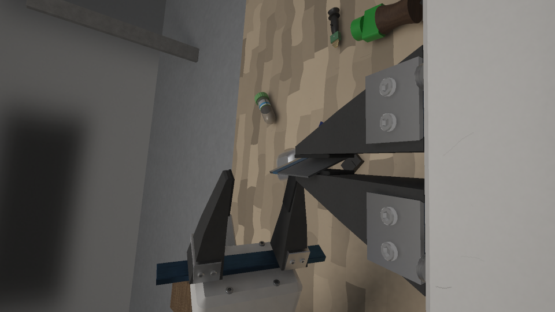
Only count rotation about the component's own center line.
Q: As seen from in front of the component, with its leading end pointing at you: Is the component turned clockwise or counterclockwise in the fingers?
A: Clockwise
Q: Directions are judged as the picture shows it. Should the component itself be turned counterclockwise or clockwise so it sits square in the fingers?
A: Clockwise
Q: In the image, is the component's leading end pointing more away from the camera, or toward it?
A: Away
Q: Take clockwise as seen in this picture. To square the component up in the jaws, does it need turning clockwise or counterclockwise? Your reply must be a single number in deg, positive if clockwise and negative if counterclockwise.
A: +22
